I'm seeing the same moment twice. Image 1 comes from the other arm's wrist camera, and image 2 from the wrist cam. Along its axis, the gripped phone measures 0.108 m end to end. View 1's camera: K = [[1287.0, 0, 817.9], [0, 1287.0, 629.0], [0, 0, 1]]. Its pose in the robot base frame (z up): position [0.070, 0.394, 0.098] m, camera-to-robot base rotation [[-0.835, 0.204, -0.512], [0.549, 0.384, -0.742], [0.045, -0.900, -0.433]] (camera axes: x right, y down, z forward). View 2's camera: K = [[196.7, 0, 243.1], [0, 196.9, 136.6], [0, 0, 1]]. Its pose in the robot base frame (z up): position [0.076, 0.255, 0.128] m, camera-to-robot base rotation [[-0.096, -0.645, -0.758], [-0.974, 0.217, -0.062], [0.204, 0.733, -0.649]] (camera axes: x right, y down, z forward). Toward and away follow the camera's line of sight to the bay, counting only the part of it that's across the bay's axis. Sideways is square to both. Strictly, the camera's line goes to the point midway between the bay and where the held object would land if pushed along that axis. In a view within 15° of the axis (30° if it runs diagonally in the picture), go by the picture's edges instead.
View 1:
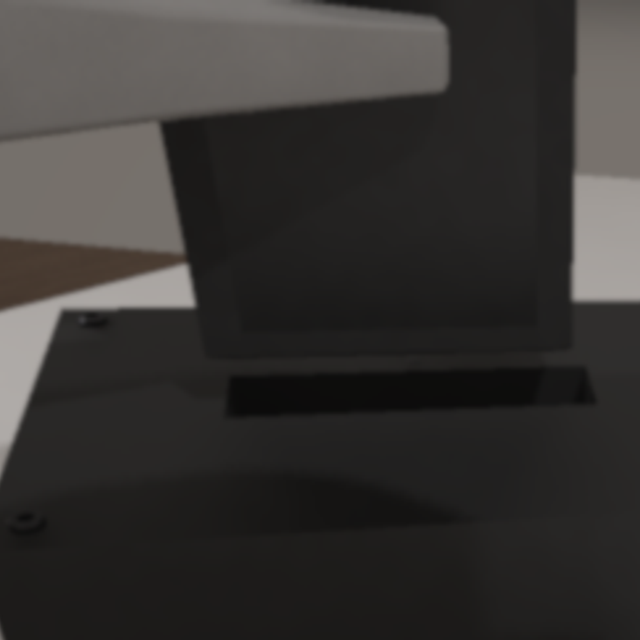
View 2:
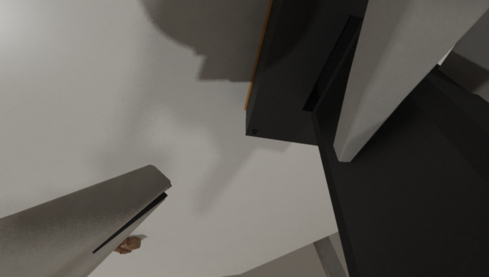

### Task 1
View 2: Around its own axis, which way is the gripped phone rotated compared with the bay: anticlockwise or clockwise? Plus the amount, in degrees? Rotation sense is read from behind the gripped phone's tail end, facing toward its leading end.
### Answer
1.3° anticlockwise

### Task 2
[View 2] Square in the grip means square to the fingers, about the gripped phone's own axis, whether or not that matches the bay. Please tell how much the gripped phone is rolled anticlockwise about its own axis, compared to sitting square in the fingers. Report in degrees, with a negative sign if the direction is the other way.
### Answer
-8.1

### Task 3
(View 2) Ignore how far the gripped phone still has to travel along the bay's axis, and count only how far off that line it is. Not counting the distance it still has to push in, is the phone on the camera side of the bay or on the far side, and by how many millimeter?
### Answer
On the camera side, 1.0 mm.

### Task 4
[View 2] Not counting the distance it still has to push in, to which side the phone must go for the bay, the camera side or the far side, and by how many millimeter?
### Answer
To the far side, 1.0 mm.
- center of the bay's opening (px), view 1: (416, 390)
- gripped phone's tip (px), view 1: (394, 340)
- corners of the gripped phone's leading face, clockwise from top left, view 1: (217, 330), (556, 323), (564, 350), (215, 359)
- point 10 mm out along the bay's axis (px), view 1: (410, 332)
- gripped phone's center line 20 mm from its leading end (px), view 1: (384, 217)
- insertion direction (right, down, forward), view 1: [-0.11, 0.78, 0.62]
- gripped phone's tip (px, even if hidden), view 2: (341, 77)
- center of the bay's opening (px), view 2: (332, 73)
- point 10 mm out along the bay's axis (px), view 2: (338, 82)
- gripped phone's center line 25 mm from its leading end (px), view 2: (356, 106)
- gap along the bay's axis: 8.4 mm
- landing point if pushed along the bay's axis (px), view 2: (336, 69)
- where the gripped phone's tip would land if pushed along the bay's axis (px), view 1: (399, 389)
